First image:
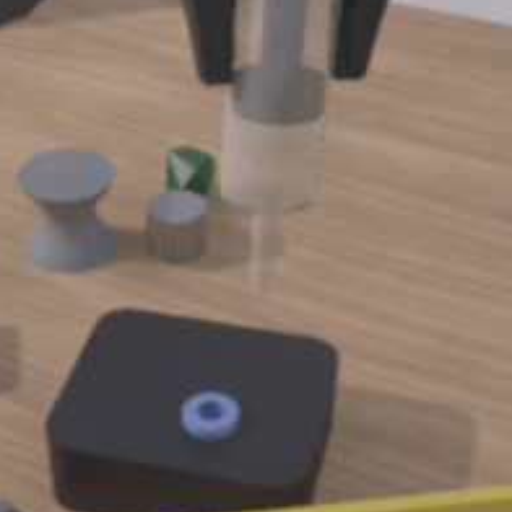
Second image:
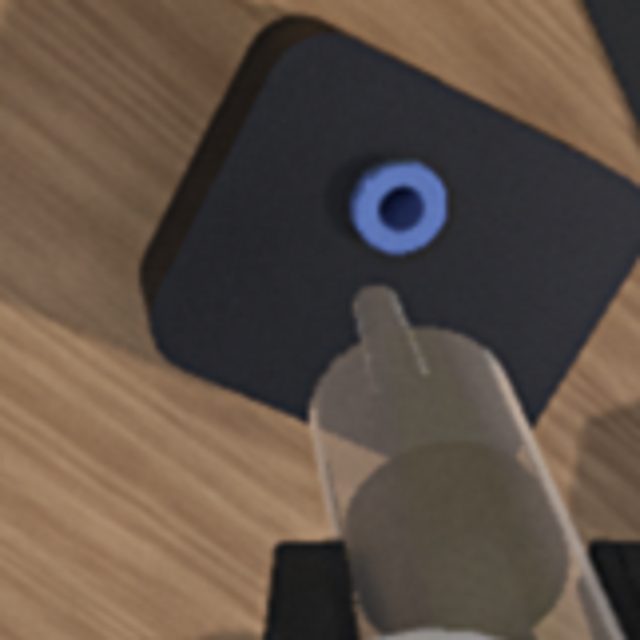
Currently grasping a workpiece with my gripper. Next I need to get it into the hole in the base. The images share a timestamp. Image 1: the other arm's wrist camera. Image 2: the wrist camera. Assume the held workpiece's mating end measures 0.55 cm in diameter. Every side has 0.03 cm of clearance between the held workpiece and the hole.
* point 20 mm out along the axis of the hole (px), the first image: (212, 335)
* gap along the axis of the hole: 27.9 mm
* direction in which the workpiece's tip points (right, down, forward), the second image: [0.00, -0.48, 0.88]
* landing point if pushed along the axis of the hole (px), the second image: (321, 228)
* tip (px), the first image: (261, 290)

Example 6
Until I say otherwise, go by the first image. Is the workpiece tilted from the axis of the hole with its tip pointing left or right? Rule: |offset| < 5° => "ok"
ok
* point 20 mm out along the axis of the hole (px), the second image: (449, 258)
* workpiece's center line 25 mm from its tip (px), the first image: (271, 167)
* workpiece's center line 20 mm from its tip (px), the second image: (409, 412)

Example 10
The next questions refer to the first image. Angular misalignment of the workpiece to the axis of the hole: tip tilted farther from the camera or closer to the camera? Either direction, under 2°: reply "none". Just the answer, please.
closer

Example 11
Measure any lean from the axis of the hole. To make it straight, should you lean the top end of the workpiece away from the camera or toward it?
toward
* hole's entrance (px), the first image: (211, 410)
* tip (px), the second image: (375, 304)
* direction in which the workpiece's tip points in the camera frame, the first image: [-0.01, 0.83, 0.55]
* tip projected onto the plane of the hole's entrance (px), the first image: (256, 397)

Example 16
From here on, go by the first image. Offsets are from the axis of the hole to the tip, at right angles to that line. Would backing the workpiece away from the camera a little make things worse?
Yes

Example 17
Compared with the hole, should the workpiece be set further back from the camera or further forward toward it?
Further forward
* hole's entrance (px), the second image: (401, 209)
